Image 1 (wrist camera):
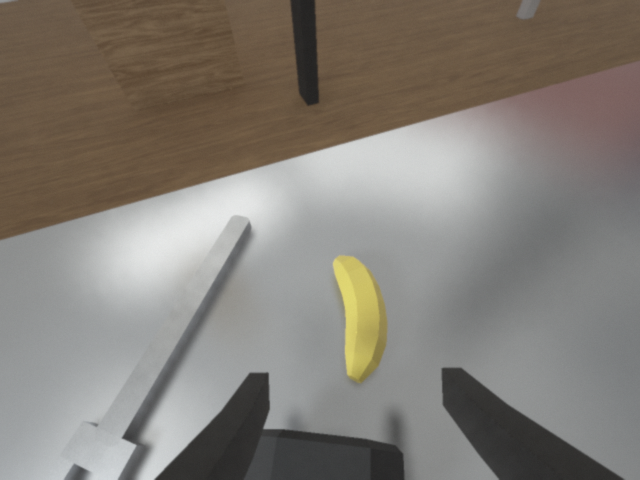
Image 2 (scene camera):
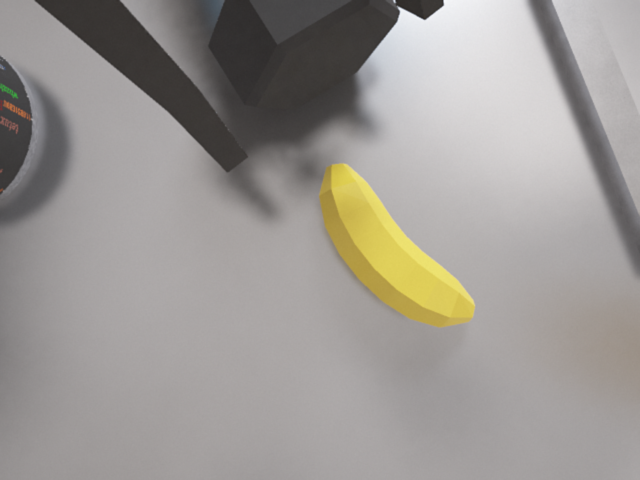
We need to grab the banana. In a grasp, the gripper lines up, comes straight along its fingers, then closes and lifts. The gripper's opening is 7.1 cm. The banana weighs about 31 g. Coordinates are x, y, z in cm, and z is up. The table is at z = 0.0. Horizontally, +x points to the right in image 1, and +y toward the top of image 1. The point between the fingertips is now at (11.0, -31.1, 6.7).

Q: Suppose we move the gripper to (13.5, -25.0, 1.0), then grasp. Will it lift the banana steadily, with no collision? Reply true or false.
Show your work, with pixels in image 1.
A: Open fingertips: (328, 306) and (431, 303)
Their height above the table: 1.0 cm
Way in: clear.
The fingers overlap it by 2.2 cm from their tips.
Width at the pads: 2.7 cm
Once gripped, the pads press on it head-on.
Weight: about 31 g
Center of mass: (360, 306)
The pads can hold that.
Answer: true

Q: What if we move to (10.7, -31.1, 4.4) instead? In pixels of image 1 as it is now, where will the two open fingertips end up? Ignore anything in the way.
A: (271, 399) and (420, 395)

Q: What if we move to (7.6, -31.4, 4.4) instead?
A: (204, 408) and (355, 404)

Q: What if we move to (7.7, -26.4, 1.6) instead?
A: (239, 325) and (349, 321)

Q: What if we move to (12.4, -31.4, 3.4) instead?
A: (307, 409) and (452, 406)

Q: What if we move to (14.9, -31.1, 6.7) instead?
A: (363, 393) and (539, 388)

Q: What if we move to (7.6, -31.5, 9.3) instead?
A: (153, 392) and (363, 387)

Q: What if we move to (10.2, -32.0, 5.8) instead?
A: (252, 419) and (421, 415)

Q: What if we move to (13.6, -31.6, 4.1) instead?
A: (332, 412) and (484, 409)
